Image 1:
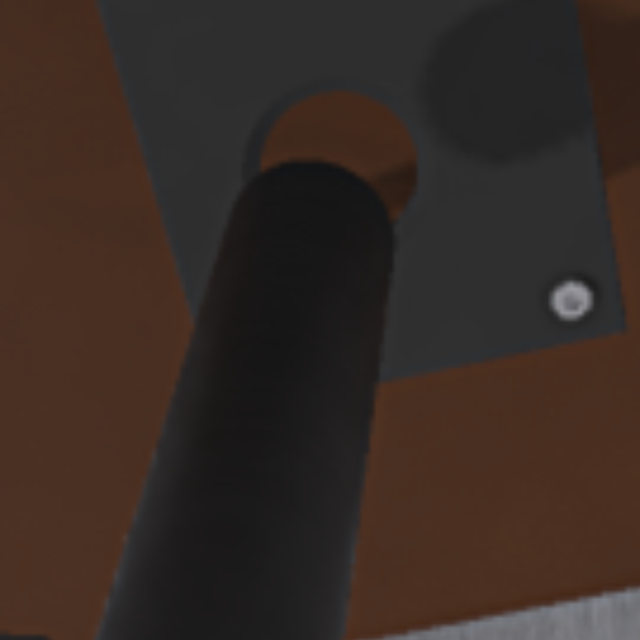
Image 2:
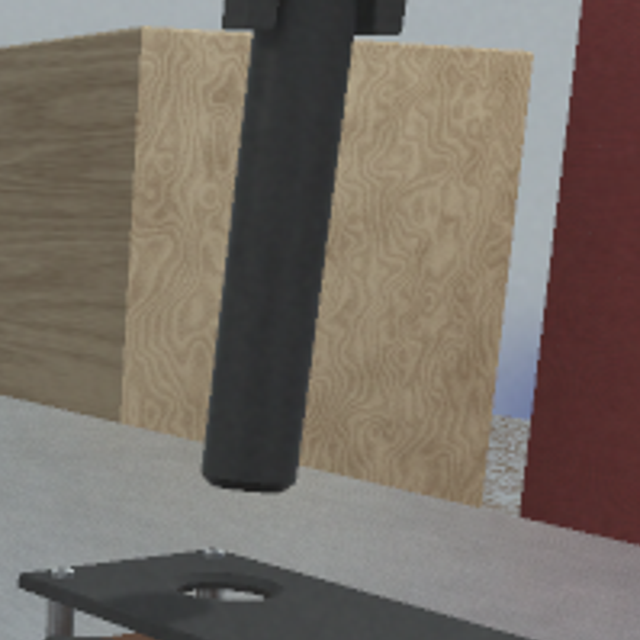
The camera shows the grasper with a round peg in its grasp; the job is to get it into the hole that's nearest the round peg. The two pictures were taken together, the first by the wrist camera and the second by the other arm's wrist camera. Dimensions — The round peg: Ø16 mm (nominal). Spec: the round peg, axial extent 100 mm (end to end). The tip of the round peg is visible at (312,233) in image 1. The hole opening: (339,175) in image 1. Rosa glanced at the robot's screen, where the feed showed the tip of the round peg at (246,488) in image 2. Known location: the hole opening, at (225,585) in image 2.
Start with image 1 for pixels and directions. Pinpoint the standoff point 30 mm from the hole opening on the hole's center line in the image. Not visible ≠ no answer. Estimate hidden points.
(339,291)
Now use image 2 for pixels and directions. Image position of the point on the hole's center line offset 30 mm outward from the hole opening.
(238,412)
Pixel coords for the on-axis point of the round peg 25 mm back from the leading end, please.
(265,339)
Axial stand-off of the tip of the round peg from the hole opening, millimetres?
17.1 mm
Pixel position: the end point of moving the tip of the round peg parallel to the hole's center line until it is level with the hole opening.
(239,585)
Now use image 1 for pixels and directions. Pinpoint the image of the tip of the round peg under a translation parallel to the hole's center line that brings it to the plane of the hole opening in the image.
(315,171)
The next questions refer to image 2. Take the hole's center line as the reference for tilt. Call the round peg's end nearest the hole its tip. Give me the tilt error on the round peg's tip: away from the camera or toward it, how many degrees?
Toward the camera, 4°
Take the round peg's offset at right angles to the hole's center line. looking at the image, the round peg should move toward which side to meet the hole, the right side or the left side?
the left side
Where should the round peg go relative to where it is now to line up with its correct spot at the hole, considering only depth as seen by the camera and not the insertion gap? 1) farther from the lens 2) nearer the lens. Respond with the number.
2
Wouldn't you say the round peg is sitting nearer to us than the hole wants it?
No
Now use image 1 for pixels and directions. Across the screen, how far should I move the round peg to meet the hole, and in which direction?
2.5 mm to the right
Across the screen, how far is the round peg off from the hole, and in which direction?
2.5 mm to the left
